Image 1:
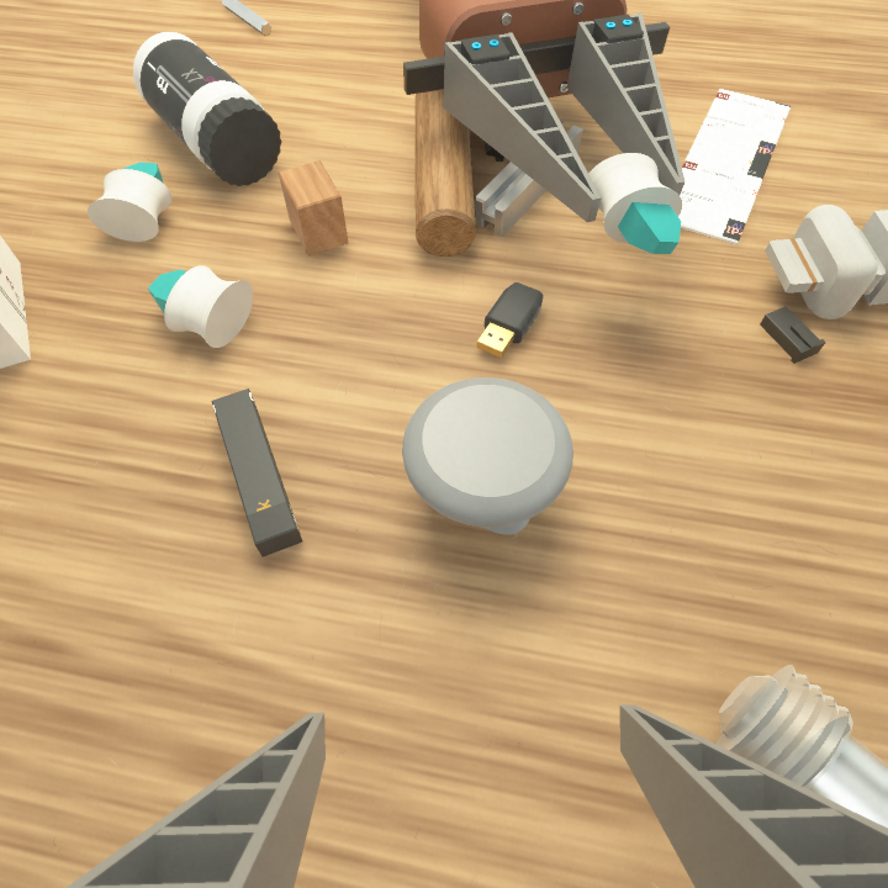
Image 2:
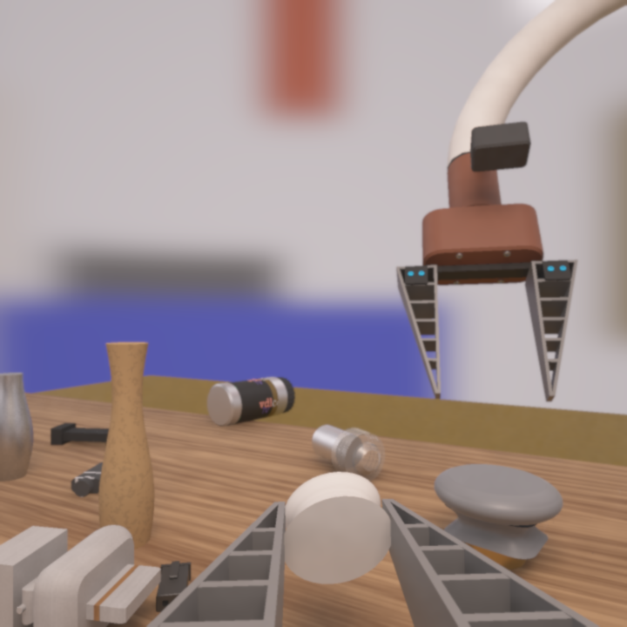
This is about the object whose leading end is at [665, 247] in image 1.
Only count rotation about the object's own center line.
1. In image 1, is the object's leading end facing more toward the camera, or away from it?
Toward
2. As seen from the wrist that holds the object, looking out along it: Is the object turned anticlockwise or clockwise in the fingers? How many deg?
Anticlockwise, 16°
